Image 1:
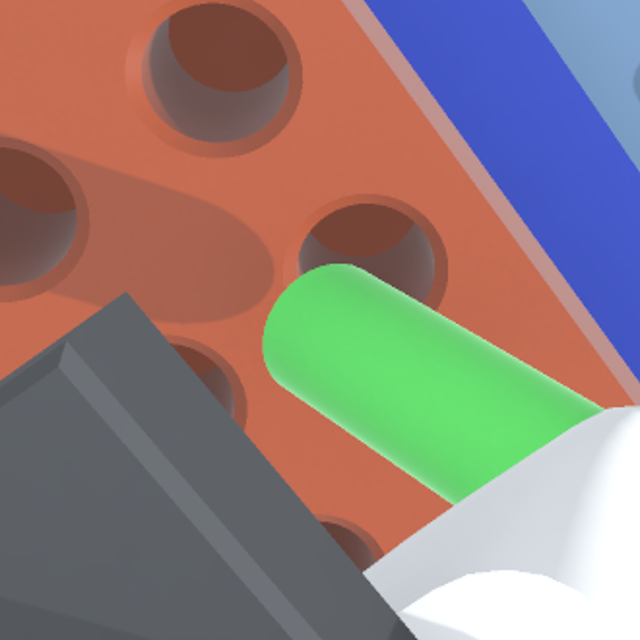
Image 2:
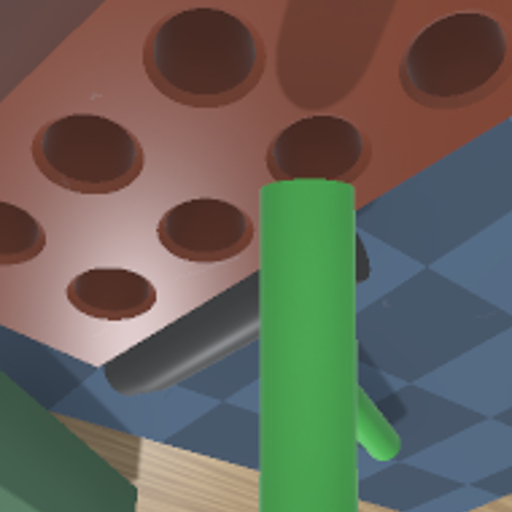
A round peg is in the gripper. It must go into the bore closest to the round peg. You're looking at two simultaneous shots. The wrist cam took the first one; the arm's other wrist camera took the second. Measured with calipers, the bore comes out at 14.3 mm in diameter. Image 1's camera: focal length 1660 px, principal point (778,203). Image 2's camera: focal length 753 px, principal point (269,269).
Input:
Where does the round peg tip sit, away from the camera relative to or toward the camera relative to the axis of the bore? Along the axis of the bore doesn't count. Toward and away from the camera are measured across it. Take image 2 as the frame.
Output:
toward

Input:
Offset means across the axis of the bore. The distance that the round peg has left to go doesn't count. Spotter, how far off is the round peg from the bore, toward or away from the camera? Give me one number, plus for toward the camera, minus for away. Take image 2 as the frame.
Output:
+4.4 mm

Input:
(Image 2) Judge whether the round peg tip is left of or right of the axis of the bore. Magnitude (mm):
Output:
left, 2.5 mm

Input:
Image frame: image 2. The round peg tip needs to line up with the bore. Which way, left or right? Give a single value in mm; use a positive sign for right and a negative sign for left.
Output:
2.5

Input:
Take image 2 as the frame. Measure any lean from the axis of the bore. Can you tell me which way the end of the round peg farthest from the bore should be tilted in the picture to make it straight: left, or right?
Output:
Right

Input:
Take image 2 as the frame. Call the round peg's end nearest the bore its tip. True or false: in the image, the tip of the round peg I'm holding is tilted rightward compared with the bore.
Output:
True

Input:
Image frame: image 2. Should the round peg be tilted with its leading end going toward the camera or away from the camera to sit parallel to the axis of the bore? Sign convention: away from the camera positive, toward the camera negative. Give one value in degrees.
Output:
32

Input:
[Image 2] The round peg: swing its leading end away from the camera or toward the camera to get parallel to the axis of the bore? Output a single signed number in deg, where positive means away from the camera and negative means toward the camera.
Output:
32
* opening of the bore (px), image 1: (366,272)
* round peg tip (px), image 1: (325,329)
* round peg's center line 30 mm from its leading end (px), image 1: (512,447)
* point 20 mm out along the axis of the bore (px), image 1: (372,328)
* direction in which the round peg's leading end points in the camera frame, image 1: [-0.72, -0.30, 0.63]
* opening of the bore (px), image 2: (319,156)
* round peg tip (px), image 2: (307,189)
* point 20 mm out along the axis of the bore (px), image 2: (334,252)
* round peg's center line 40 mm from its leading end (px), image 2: (308,470)
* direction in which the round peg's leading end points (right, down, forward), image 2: [0.00, -0.99, 0.11]
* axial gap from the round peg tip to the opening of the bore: 11.2 mm
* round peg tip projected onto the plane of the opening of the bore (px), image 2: (300,138)
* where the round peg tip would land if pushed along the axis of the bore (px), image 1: (325,297)

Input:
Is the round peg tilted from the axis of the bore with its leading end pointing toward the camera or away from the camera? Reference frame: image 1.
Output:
toward

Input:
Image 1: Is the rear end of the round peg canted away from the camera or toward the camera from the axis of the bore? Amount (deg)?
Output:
away, 9 deg
